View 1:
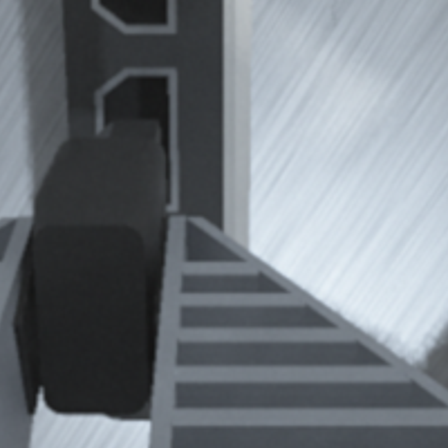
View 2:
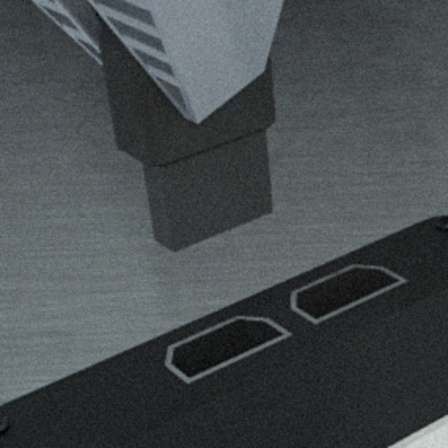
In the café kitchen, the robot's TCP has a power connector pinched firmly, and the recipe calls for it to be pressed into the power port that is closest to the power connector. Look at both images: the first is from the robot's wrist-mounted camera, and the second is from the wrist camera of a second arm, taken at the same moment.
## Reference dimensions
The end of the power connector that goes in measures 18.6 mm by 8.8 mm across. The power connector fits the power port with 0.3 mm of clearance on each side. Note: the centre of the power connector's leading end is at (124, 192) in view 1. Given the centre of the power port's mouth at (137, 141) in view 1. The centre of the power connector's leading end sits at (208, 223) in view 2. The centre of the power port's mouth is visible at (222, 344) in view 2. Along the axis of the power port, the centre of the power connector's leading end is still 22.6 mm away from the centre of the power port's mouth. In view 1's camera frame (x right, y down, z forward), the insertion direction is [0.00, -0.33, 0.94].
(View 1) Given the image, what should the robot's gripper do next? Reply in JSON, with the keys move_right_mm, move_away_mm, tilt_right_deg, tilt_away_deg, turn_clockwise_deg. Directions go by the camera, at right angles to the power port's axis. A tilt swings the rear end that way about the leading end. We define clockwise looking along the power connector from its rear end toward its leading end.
{"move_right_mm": -0.1, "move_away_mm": 0.2, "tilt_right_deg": 0, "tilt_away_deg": 0, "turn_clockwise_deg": 0}

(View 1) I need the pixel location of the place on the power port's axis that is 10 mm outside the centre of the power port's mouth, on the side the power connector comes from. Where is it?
(131, 162)

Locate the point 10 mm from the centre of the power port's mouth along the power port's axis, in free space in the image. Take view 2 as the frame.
(215, 293)

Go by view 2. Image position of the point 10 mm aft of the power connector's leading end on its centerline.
(200, 163)

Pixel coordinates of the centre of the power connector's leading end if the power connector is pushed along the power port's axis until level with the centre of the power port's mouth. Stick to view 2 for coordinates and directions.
(223, 344)

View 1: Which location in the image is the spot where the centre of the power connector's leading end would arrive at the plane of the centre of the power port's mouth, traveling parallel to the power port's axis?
(138, 140)
